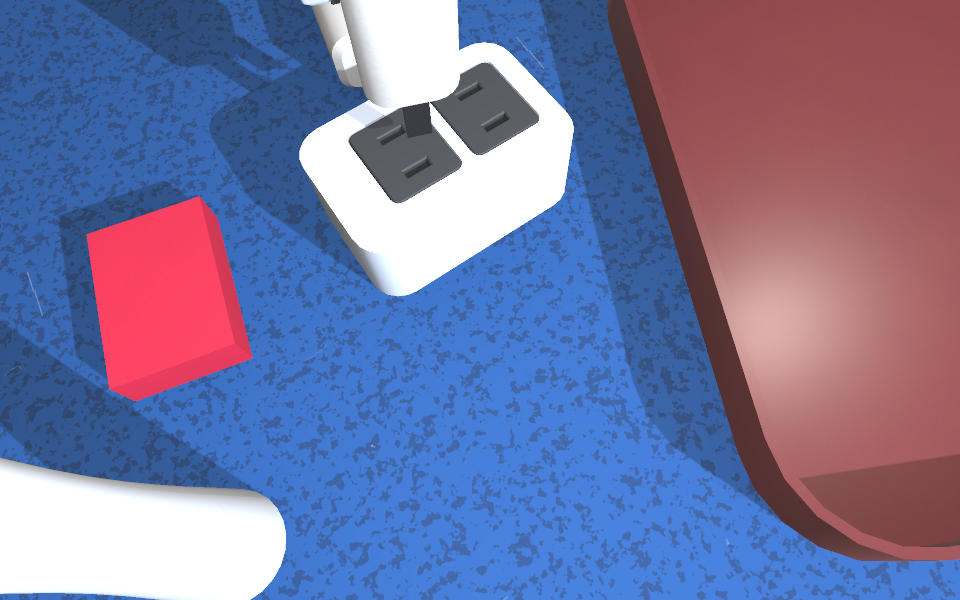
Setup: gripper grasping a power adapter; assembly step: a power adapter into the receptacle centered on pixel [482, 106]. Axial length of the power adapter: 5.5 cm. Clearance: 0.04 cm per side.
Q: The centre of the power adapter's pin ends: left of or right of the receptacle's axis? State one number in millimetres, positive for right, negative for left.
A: -17.7
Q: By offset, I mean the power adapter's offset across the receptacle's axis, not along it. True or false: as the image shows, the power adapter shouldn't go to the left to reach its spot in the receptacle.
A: True
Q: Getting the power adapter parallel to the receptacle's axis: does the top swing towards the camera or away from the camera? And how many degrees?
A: away, 5 degrees
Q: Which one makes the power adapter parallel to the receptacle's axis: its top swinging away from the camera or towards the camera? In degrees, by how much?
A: away, 5 degrees
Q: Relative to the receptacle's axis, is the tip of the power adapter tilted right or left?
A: left
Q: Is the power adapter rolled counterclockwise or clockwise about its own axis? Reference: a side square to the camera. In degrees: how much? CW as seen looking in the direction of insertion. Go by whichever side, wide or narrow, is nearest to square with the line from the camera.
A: counterclockwise, 5 degrees
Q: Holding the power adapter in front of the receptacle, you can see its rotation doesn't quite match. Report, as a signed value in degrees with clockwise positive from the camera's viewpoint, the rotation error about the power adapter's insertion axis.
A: +21 degrees
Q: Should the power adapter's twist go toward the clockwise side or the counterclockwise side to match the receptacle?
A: counterclockwise
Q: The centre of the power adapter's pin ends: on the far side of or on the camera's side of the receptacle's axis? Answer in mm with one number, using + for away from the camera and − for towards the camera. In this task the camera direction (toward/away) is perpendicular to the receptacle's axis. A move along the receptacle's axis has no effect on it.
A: -6.1
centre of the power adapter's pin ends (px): [414, 112]
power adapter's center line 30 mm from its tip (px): [401, 25]
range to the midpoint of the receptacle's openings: 17.7 cm
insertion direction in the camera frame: [0.04, 0.40, 0.92]
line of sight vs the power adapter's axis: 36 degrees
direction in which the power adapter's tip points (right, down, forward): [-0.01, 0.33, 0.94]
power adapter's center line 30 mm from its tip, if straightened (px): [395, 17]
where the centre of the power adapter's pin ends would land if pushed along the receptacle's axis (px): [418, 132]
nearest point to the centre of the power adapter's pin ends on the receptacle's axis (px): [481, 85]
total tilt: 5 degrees
